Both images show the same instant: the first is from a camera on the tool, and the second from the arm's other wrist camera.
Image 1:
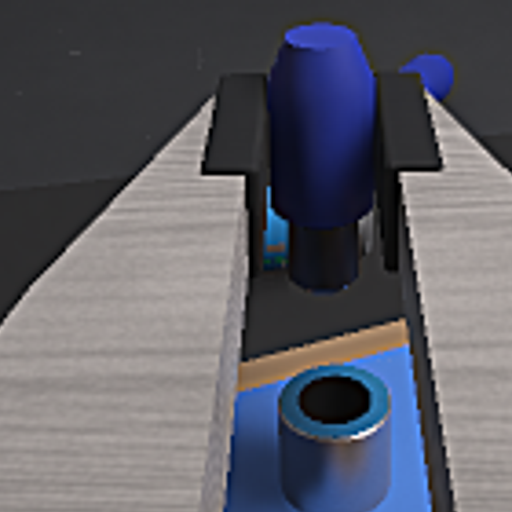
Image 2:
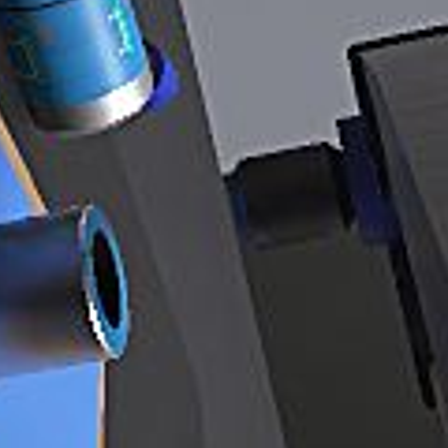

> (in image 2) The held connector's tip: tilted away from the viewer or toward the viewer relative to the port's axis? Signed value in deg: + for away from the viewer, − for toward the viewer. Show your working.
If it were straight, the held connector would be seen about 83° from end-on
It's seen about 83° from end-on
Its rear end leans 83 - 83 = 0°
Answer: 0

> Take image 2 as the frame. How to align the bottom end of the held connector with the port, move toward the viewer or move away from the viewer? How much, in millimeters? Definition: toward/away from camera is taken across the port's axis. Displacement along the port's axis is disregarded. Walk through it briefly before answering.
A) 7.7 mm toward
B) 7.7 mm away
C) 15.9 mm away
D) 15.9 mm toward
Image 2: tip at [236, 207], port at [107, 279]
Image 1: tip at [323, 280], port at [334, 399]
Let g be the gap along the axis, d the offset away from image 2's camera, and s the offset downward in image 2
s ≈ -5.2 mm
In image 2 it looks 16.7 mm out along the axis: 0.97 g + 0.24 d = 16.7
In image 1 it looks -1.5 mm across the axis (right is positive): 0.42 d + 0.91 s = -1.5
Solving: g = 15.3 mm, d = 7.7 mm
Answer: A

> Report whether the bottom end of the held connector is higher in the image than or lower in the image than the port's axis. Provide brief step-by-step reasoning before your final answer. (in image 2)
Tip at [236, 207], port at [107, 279]
Gap along the axis ≈ 15.4 mm
Pushed straight in, it lands at [113, 232]
Its miss has a component of 44.2 px toward the top of the picture
Scale that way ≈ 8.5 px/mm
Offset = 44.2 / 8.5 = 5.2 mm
Answer: higher
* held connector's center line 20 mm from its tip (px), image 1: [322, 166]
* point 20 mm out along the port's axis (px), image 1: [333, 287]
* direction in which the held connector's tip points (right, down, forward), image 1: [0.01, 0.95, 0.31]
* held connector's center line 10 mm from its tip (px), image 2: [317, 190]
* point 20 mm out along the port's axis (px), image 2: [276, 244]
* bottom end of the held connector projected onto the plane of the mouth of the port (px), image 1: [325, 362]
